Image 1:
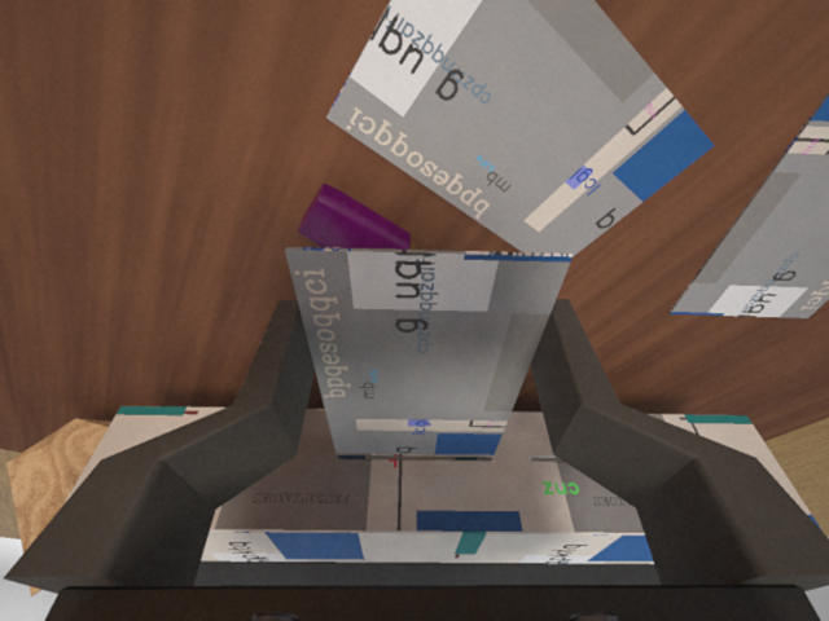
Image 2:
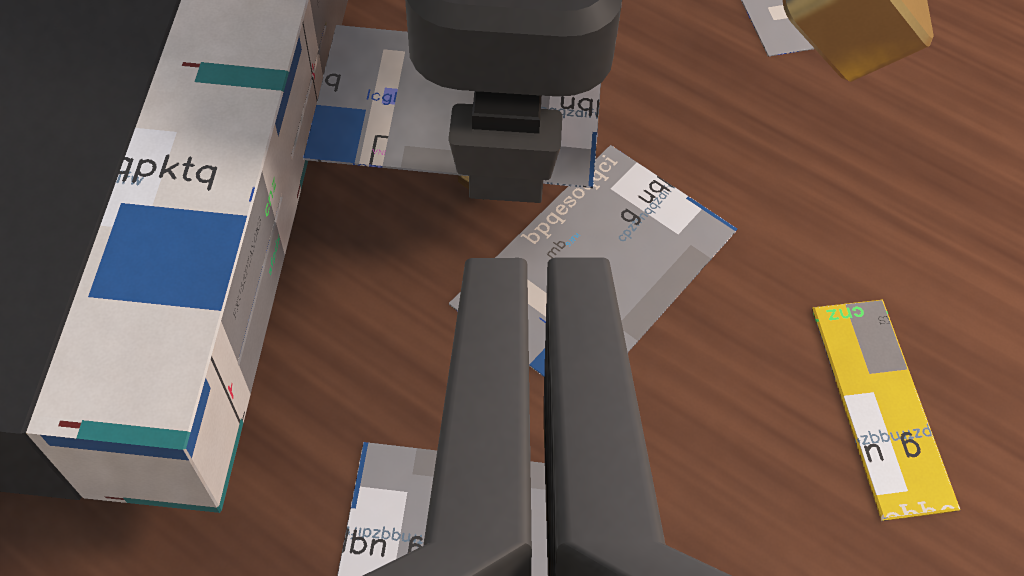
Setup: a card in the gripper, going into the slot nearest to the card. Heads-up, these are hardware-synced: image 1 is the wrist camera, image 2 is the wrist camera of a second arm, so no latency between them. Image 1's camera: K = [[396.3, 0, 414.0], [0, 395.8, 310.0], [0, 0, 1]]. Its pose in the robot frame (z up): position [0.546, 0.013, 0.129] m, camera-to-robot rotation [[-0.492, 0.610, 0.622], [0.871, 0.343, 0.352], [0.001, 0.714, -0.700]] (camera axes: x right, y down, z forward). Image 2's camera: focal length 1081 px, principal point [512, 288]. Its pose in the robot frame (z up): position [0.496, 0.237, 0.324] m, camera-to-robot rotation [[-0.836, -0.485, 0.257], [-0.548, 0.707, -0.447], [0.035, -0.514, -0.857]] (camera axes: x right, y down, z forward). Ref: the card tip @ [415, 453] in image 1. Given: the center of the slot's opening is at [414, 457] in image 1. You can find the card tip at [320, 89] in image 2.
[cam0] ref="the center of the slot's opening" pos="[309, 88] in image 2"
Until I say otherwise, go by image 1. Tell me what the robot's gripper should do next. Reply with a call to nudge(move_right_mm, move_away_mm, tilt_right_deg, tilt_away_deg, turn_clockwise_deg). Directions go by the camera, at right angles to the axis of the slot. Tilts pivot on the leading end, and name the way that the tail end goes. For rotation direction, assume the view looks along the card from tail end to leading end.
nudge(-0.2, 0.0, 0, 0, 0)
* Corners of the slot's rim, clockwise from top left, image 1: [339, 454], [489, 456], [489, 460], [338, 458]
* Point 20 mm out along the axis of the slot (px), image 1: [416, 429]
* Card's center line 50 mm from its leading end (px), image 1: [421, 365]
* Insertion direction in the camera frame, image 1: [-0.03, 0.70, 0.71]
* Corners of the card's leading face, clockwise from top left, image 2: [335, 28], [335, 30], [304, 156], [303, 154]
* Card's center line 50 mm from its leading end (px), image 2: [481, 105]
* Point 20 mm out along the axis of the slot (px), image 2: [374, 94]
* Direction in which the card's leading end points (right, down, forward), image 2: [-0.99, -0.10, 0.02]
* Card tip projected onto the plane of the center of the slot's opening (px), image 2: [309, 88]
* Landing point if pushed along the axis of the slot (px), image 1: [415, 457]

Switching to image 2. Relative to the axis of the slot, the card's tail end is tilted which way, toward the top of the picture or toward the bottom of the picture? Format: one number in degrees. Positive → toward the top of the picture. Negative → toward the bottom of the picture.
0
